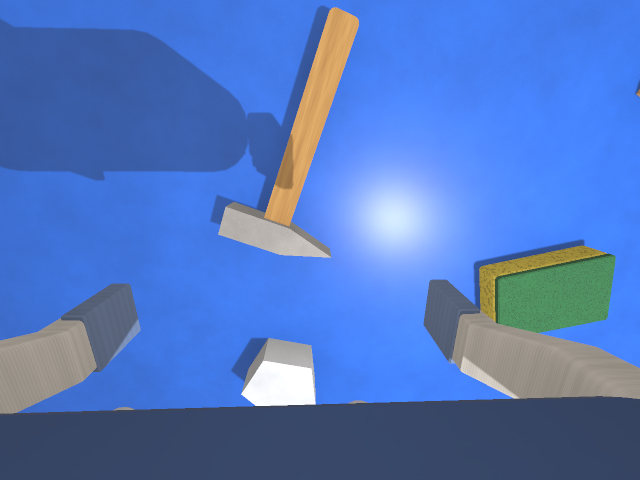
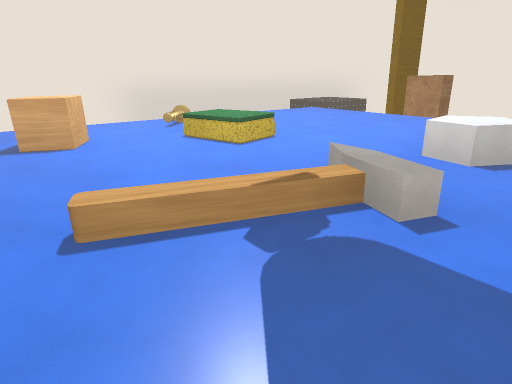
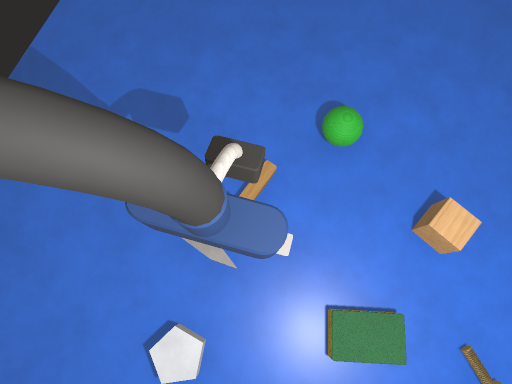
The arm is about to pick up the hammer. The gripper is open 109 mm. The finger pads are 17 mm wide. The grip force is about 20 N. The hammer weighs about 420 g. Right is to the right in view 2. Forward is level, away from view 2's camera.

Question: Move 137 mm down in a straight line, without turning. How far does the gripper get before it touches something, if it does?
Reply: About 130 mm
